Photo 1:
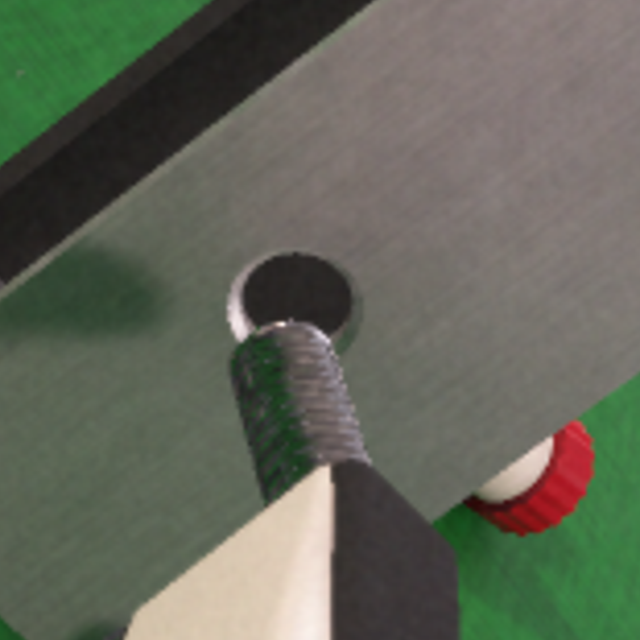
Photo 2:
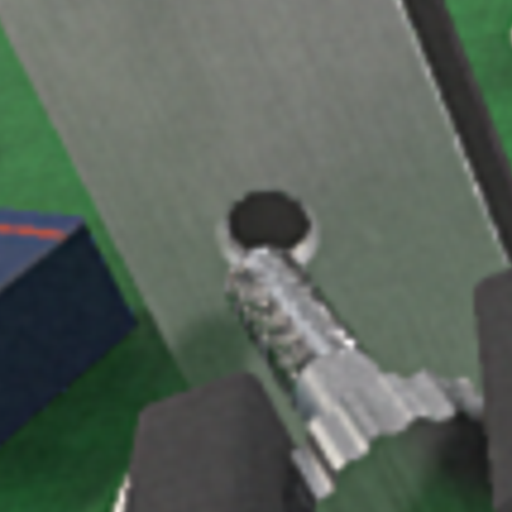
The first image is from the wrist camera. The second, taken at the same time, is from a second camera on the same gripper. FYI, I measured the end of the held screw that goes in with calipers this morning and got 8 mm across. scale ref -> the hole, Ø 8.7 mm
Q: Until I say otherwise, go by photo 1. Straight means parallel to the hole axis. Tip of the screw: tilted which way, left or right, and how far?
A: 13° to the left

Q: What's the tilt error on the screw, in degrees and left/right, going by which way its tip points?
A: 13° left

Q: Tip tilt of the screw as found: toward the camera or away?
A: As found, the tip is tilted 13° toward the camera.

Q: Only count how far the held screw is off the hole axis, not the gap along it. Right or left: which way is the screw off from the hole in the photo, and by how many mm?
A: Left, 0.7 mm

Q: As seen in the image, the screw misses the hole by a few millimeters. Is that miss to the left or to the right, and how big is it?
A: To the left, 0.7 mm

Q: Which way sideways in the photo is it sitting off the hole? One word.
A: left
